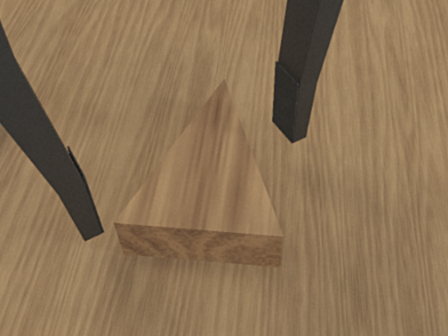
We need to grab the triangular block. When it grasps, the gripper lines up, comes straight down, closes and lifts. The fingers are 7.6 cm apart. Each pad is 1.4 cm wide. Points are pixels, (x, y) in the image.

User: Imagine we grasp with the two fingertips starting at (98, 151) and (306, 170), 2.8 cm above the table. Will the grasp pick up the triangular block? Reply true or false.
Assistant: false
